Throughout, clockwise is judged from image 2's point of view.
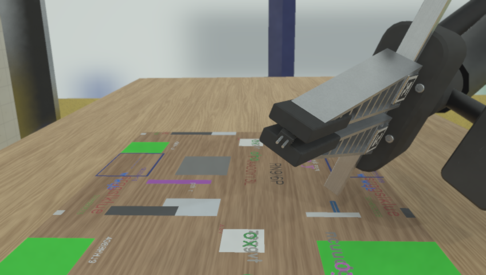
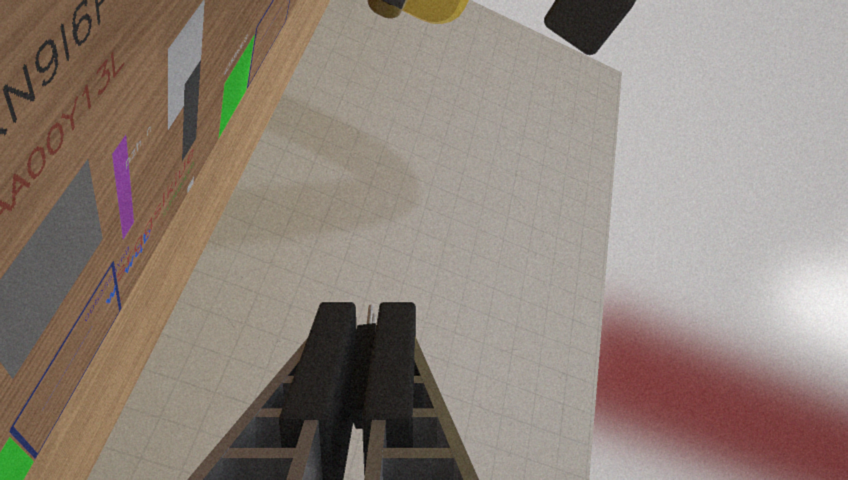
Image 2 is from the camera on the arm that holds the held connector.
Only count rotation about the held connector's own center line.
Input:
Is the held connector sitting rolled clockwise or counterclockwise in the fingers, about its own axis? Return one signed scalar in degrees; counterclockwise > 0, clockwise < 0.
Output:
9

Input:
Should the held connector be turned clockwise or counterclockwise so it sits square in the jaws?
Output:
Clockwise
